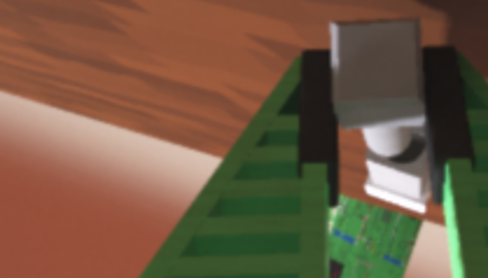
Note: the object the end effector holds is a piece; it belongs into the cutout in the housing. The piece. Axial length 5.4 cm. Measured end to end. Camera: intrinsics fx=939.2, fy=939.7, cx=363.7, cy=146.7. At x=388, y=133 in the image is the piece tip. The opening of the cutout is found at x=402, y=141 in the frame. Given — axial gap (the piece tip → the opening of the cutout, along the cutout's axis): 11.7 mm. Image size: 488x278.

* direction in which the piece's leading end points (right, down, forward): [0.06, 0.18, 0.98]
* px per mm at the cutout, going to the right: 4.6
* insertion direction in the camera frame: [0.06, 0.18, 0.98]
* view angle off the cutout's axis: 11 degrees
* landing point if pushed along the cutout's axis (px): x=390, y=143
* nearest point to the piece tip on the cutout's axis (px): x=401, y=130

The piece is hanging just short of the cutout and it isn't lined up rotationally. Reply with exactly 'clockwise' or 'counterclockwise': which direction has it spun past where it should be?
counterclockwise

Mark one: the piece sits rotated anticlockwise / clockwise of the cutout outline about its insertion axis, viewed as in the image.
anticlockwise
